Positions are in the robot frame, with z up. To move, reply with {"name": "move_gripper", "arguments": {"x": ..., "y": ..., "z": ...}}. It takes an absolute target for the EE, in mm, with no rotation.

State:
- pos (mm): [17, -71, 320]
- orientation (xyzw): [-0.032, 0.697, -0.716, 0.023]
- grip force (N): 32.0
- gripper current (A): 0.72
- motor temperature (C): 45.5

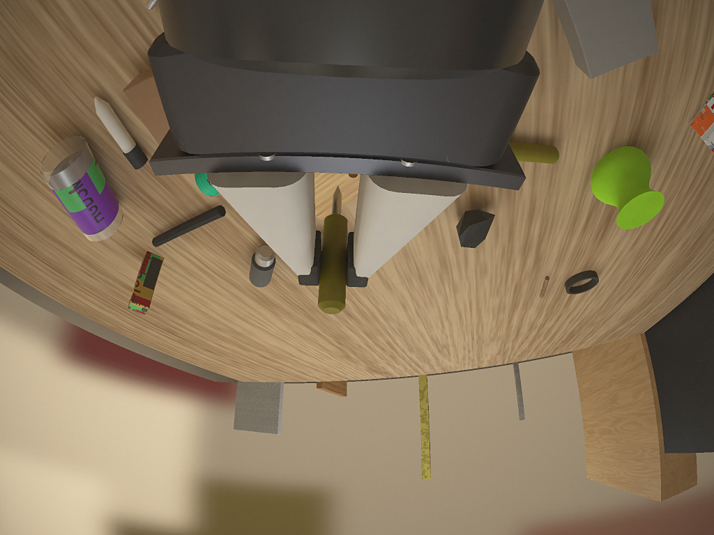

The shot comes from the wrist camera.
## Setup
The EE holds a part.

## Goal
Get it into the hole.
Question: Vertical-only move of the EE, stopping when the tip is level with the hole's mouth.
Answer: {"name": "move_gripper", "arguments": {"x": 17, "y": -71, "z": 314}}
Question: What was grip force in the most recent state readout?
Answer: 32.0 N
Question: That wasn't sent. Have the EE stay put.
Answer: {"name": "move_gripper", "arguments": {"x": 17, "y": -71, "z": 320}}
